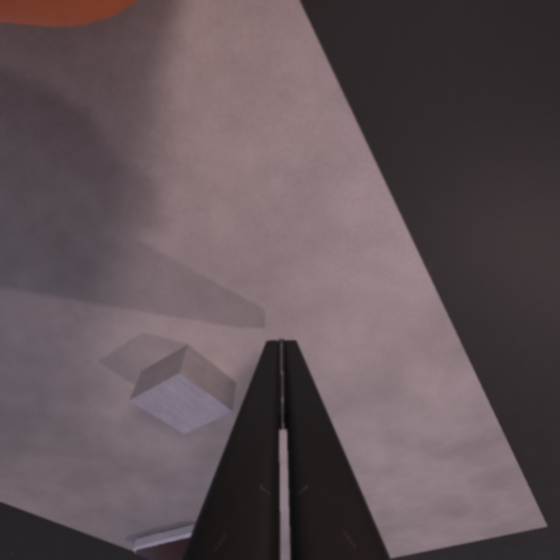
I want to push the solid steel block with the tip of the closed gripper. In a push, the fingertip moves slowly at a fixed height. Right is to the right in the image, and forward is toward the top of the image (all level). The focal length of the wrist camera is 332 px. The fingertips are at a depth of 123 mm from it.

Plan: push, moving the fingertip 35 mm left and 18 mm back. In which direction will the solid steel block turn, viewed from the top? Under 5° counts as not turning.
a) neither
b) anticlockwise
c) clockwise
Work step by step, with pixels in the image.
The push goes from (281, 347) to (193, 378).
In the image, it goes mostly left.
The center of mass is at (185, 390). Projected to the push's height, it's at (184, 396).
The push's line passes above the center of mass.
Pushing left, above the center of mass, turns it counterclockwise.
Answer: b

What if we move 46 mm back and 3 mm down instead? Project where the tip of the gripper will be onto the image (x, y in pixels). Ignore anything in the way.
(281, 411)
